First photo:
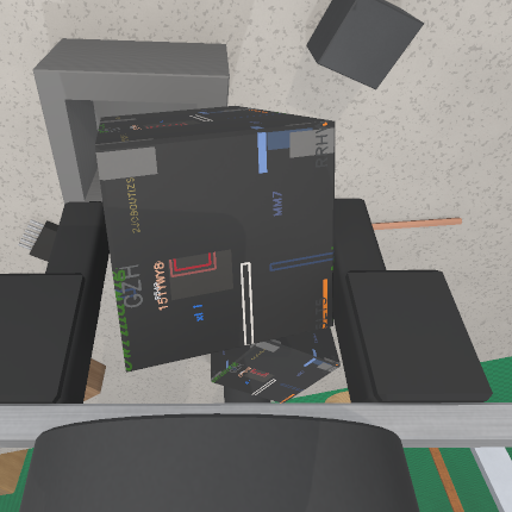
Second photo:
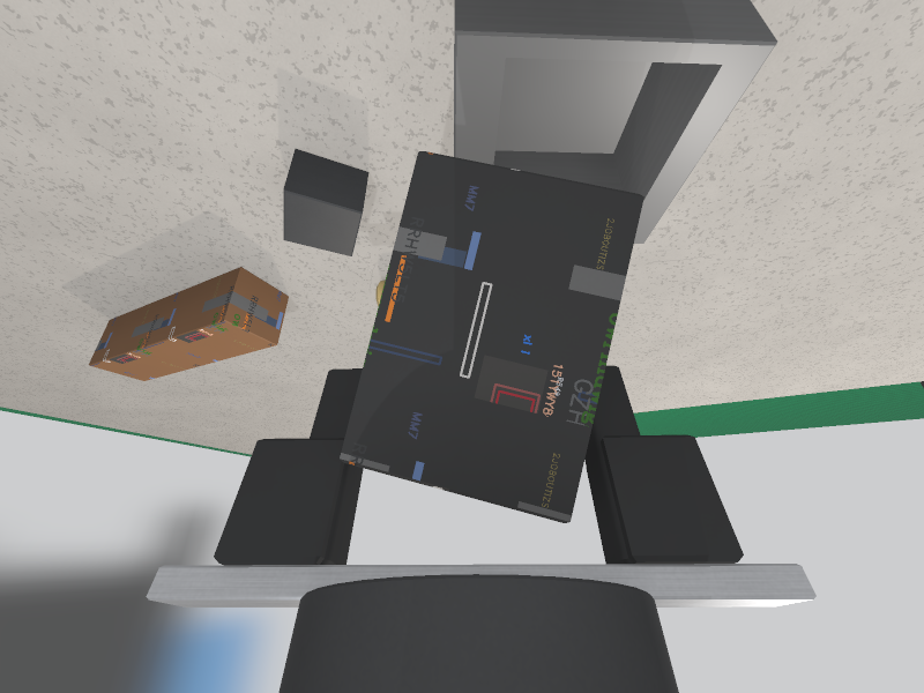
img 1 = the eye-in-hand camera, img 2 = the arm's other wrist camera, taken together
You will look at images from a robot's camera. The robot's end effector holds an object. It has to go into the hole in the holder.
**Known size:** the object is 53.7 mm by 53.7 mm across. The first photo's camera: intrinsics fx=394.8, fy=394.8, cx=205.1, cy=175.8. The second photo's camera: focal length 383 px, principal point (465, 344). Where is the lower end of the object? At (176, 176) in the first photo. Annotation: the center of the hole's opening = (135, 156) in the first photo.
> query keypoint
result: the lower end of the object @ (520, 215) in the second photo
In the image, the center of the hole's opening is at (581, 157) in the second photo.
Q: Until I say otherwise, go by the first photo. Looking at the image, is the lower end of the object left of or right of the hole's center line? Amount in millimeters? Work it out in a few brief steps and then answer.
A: Leading end at (176, 176), hole at (135, 156)
Gap along the axis ≈ 20.7 mm
Pushed straight in, it lands at (179, 149)
Its miss has a component of 41.4 px right
Scale that way ≈ 2.2 px/mm
Offset = 41.4 / 2.2 = 18.8 mm
So: 18.8 mm right
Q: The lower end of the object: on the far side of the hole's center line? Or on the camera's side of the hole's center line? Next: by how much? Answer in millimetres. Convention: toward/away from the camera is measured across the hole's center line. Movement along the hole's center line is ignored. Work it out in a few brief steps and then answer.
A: The first photo: leading end at (176, 176), hole at (135, 156)
The second photo: leading end at (520, 215), hole at (581, 157)
Let g be the gap along the axis, d the offset away from the first photo's camera, and s the offset to the right in the first photo
s ≈ 18.8 mm
In the first photo it looks 3.6 mm out along the axis: 0.57 g + 0.82 d - 0.07 s = 3.6
In the second photo it looks 9.8 mm out along the axis: 0.65 g - 0.6 d - 0.46 s = 9.8
Solving: g = 20.7 mm, d = -8.4 mm
So: 8.4 mm to the camera's side
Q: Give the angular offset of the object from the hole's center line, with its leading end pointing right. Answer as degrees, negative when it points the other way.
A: -8
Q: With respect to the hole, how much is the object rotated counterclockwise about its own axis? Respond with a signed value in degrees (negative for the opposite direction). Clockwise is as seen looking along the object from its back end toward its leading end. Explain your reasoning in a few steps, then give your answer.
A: Across its leading end, its midline runs from (112, 184) to (235, 169)
Matched to the hole, that would run from (111, 181) to (236, 172)
So it's rolled about 3° counterclockwise
So: 3
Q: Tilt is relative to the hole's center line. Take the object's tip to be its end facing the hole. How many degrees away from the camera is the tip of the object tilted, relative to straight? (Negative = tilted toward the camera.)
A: 26°
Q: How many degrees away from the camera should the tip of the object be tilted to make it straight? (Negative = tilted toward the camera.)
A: -26°
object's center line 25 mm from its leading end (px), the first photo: (187, 192)
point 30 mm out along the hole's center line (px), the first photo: (124, 198)
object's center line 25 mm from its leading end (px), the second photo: (501, 295)
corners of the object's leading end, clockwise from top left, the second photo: (423, 151), (639, 194), (585, 258), (448, 228)
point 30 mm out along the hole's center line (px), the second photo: (596, 229)
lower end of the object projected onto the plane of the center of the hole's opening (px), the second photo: (516, 168)
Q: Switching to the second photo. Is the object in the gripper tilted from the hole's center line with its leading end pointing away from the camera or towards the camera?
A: towards
